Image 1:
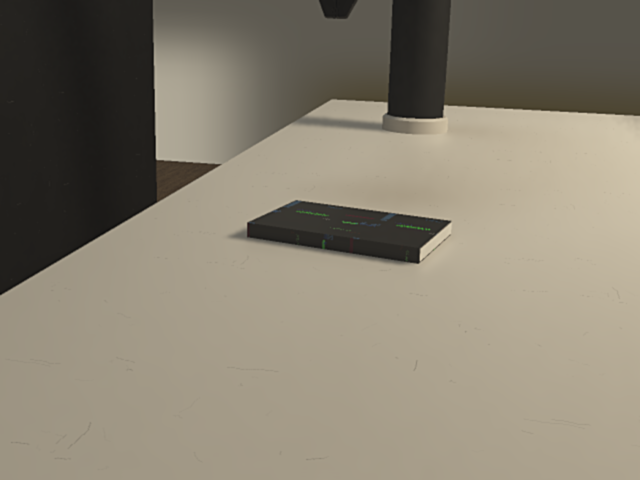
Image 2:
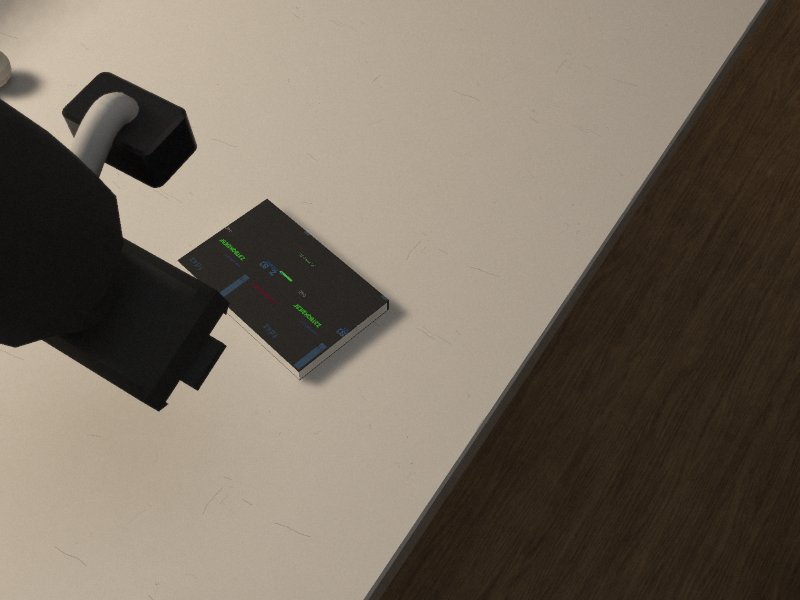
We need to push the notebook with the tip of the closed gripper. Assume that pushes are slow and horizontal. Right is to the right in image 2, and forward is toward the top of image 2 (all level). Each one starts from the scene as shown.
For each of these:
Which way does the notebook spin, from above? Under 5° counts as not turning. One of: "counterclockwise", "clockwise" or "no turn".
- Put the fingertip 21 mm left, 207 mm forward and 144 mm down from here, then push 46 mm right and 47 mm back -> no turn
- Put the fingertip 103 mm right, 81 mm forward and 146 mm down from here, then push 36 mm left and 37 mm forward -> no turn
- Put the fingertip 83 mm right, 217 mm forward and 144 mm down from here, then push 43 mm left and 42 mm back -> counterclockwise
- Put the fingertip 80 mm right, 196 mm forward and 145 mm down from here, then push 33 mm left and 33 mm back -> counterclockwise
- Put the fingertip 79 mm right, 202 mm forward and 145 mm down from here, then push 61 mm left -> counterclockwise
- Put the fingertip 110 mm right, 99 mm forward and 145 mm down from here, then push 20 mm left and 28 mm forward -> counterclockwise
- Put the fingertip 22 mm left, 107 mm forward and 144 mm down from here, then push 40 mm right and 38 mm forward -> clockwise
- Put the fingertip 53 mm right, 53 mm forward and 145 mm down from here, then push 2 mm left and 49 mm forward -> counterclockwise
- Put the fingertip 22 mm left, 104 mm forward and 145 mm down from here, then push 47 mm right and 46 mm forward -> clockwise
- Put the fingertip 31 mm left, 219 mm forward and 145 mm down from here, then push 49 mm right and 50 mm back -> no turn
